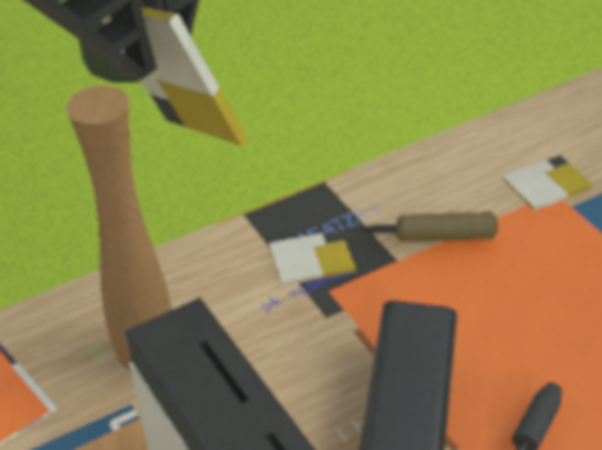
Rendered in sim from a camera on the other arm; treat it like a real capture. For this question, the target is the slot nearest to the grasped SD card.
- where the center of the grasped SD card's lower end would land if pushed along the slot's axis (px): [231, 378]
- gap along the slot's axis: 83 mm
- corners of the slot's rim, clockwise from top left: [197, 343], [205, 339], [249, 400], [241, 404]
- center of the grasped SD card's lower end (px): [206, 130]
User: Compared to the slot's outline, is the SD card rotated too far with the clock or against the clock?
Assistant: against
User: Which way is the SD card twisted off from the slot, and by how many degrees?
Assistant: Counterclockwise, 17°
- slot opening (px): [223, 370]
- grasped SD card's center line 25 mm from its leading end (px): [150, 37]
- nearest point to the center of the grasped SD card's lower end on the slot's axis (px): [195, 123]
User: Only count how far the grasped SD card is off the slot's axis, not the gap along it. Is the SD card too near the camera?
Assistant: Yes
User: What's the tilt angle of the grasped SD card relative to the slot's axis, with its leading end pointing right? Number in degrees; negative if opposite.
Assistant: 21
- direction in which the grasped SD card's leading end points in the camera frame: [0.40, 0.61, 0.69]
